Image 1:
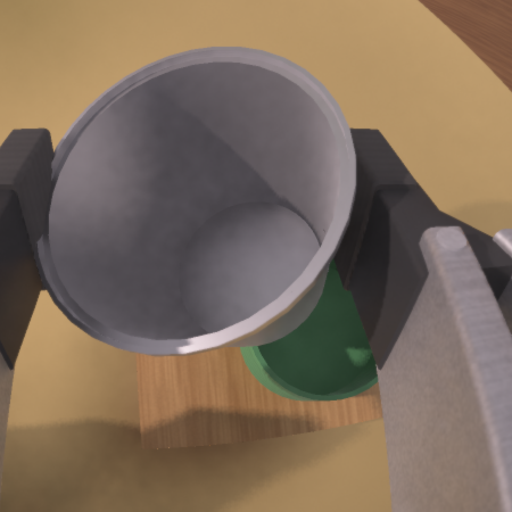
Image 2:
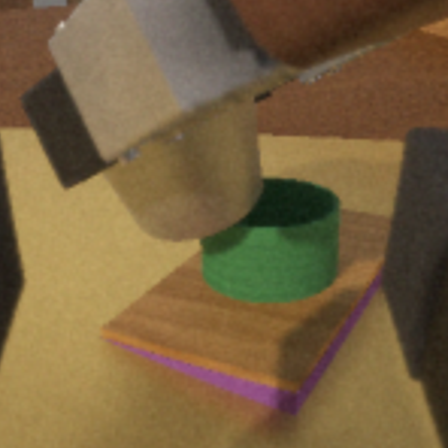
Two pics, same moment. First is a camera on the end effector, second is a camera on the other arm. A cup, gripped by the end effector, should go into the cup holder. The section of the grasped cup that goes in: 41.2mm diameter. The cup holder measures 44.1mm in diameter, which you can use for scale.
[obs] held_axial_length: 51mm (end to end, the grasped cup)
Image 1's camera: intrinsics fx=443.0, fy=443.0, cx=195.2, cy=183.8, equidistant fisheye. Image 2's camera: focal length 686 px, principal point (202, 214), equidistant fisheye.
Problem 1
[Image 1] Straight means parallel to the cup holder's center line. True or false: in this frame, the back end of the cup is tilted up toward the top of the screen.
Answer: True
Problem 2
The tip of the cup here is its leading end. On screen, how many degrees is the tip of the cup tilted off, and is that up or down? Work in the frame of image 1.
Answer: 3°, down
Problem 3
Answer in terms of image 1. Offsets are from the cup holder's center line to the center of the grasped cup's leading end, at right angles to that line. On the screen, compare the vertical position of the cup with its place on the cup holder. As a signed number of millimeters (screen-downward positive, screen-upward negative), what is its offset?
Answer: -12.4 mm
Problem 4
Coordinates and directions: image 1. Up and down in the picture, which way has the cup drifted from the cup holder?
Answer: Up
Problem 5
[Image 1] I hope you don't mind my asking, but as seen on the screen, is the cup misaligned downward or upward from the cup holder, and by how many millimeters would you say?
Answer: Upward, 12.4 mm
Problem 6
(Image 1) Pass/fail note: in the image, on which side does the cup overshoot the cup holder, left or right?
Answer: Left
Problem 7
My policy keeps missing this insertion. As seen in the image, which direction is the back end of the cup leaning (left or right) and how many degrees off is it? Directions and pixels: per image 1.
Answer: Left, 21 degrees
